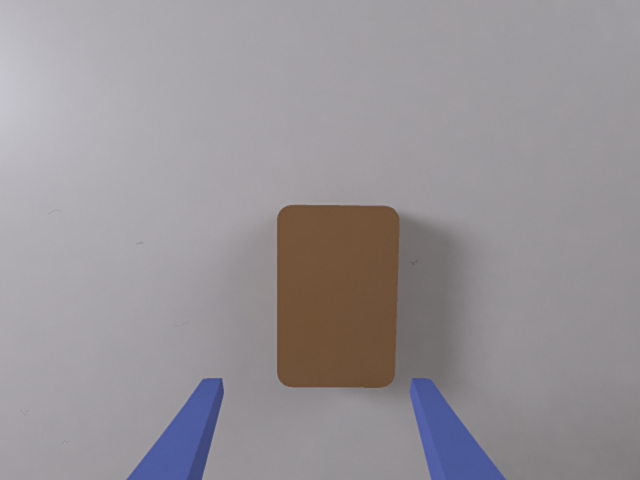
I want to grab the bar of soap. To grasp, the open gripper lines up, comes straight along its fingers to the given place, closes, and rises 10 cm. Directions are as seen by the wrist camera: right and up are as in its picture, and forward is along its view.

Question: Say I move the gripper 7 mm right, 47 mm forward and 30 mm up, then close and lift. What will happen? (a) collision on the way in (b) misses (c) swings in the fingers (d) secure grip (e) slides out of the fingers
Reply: d

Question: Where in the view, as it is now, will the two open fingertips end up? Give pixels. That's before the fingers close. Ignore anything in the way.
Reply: (260, 288) and (400, 288)

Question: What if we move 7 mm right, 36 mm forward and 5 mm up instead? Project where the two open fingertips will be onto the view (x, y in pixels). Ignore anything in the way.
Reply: (257, 344) and (405, 344)

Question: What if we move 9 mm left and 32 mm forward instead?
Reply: (221, 357) and (374, 357)

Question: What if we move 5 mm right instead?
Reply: (235, 384) and (422, 384)

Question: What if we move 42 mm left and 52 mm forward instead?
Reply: (168, 344) and (304, 344)

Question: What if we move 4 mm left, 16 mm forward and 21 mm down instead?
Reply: (222, 420) and (390, 420)
